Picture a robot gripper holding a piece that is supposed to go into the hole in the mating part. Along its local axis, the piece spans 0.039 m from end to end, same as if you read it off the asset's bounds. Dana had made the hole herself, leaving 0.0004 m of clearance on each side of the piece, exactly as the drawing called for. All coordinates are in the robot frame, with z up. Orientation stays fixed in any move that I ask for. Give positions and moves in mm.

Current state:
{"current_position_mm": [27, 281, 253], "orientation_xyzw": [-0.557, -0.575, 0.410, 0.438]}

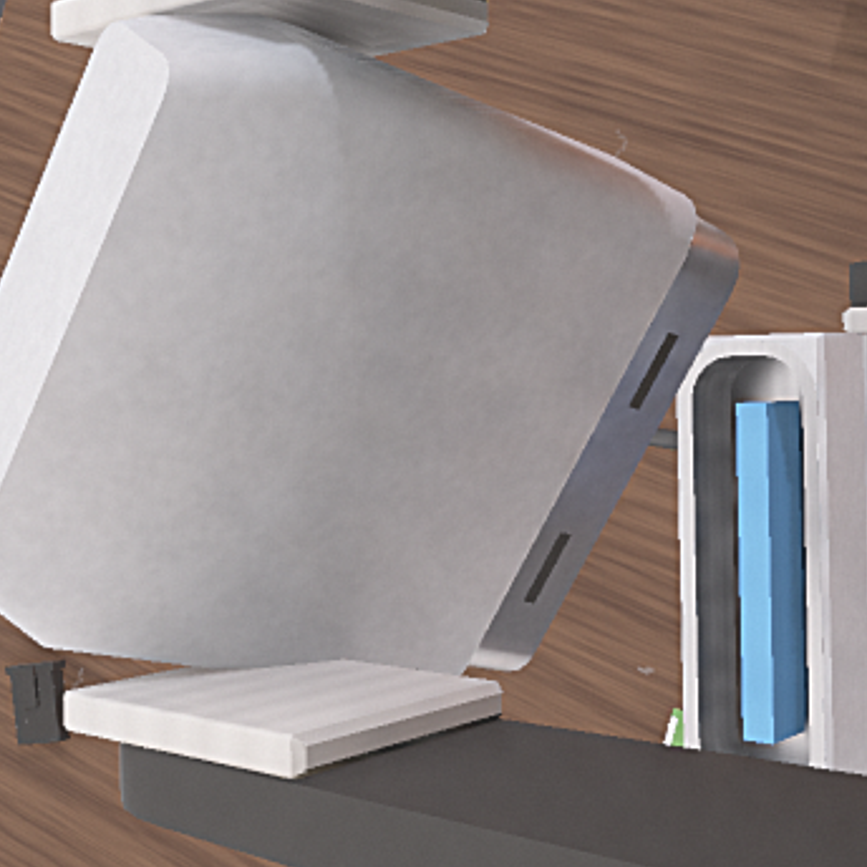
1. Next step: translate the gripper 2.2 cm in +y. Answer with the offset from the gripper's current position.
[0, 22, 0]
